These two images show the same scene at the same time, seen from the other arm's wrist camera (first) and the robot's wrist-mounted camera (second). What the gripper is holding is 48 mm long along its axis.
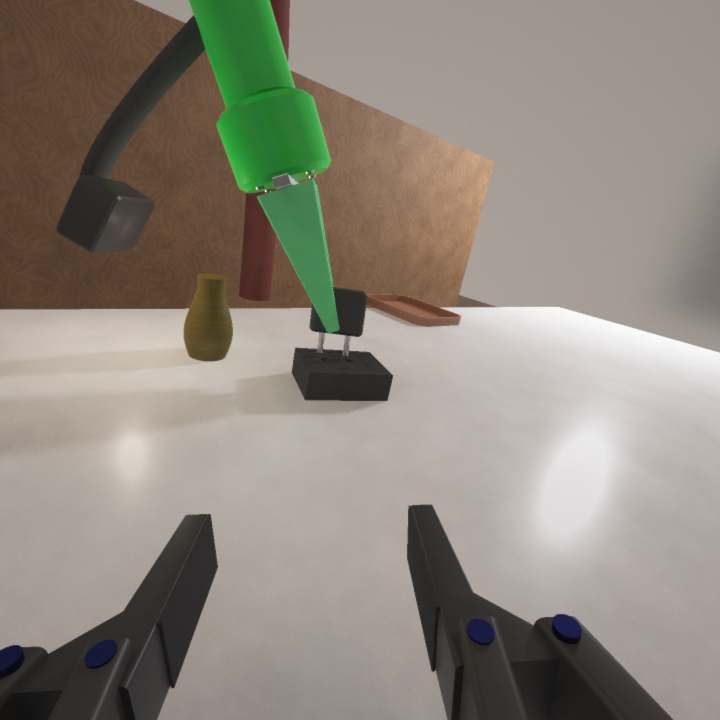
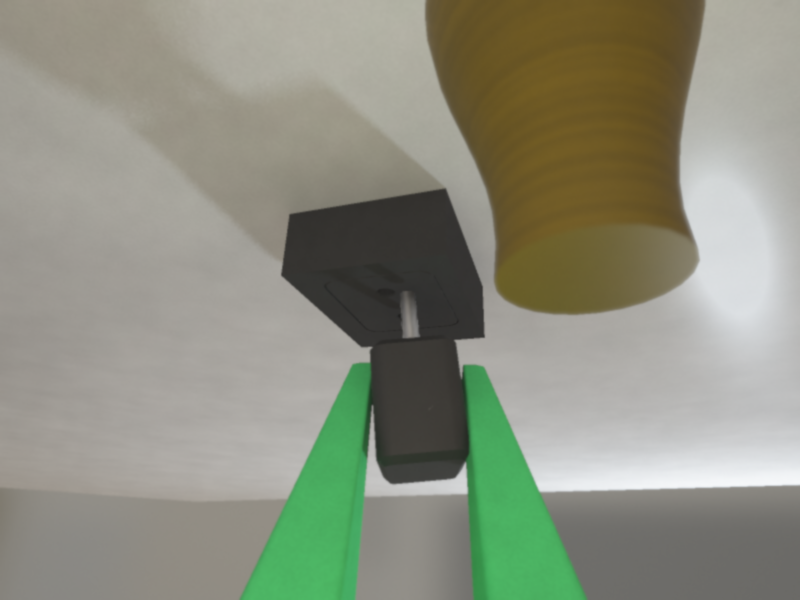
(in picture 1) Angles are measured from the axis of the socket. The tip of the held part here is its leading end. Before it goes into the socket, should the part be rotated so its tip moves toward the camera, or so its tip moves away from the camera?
It should be rotated so its tip moves away from the camera.
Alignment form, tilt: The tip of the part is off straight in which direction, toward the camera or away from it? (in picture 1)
The tip is off straight by 6° toward the camera.
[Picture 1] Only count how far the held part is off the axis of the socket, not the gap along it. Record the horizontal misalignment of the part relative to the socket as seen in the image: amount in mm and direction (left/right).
4.3 mm left
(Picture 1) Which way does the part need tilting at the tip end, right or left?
Left
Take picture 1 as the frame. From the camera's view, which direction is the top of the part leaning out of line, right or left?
Left
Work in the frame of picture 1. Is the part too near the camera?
No
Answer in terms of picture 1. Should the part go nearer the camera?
Yes
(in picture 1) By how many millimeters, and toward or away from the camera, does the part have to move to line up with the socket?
3.5 mm toward the camera.
